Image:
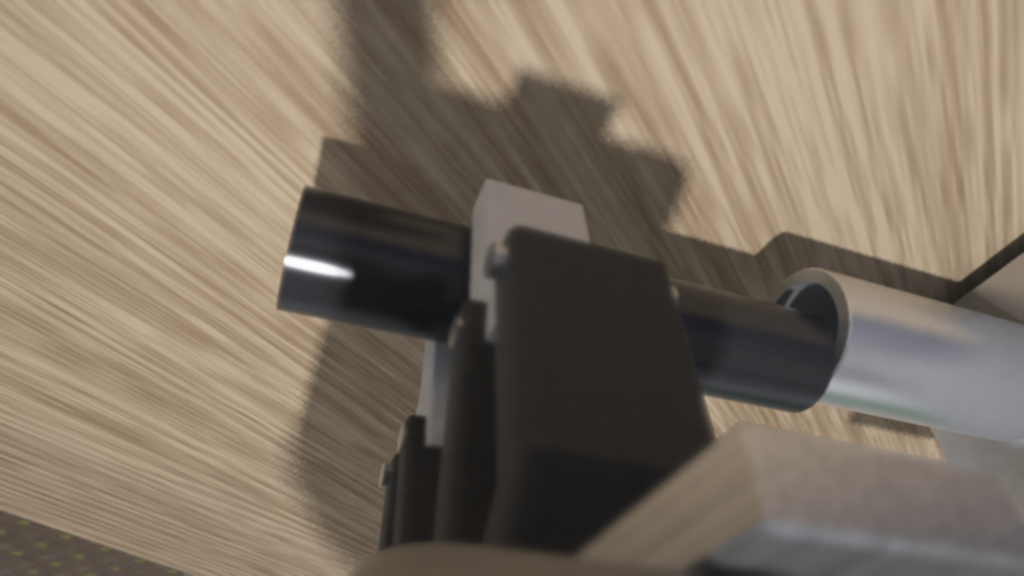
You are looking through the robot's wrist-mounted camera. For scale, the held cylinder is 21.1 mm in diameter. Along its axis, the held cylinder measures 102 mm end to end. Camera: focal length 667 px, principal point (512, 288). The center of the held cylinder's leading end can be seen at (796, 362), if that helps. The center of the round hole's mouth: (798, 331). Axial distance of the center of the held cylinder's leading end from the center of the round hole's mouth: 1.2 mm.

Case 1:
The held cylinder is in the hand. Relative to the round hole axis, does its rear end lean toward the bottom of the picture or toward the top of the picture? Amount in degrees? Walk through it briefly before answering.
Tip at (796, 362)
50 mm back along its center line: (576, 312)
If it were straight, that would be at (576, 312)
The difference has a component of 0.0 px toward the bottom of the picture
At about 5.37 px/mm, that's 0.0 / 5.37 = 0.0 mm
Its rear end leans asin(0.0 / 50) = 0° that way
Final answer: 0 degrees

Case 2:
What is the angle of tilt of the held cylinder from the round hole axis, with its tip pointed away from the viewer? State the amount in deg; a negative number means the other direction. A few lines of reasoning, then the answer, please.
If it were straight, the held cylinder would be seen about 50° from end-on
It's seen about 50° from end-on
Its rear end leans 50 - 50 = 0°
Final answer: 0

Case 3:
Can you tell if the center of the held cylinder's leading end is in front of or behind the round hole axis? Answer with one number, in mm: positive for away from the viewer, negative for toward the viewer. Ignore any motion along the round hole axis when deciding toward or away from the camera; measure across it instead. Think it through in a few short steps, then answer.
Tip at (796, 362), round hole at (798, 331)
Gap along the axis ≈ 1.2 mm
Pushed straight in, it lands at (801, 363)
Its miss has a component of 9.6 px toward the viewer
Scale that way ≈ 3.34 px/mm
Offset = 9.6 / 3.34 = 2.9 mm
Final answer: -2.9

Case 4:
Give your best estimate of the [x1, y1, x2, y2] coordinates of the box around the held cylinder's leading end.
[762, 312, 835, 412]

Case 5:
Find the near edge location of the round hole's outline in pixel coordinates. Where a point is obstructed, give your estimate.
(836, 339)

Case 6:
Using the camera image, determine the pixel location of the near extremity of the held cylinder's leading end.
(833, 372)

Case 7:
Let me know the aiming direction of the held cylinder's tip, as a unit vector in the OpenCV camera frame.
[0.94, 0.22, 0.28]

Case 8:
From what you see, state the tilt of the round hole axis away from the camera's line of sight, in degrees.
51 degrees

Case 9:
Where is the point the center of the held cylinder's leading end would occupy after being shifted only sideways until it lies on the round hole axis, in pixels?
(794, 330)
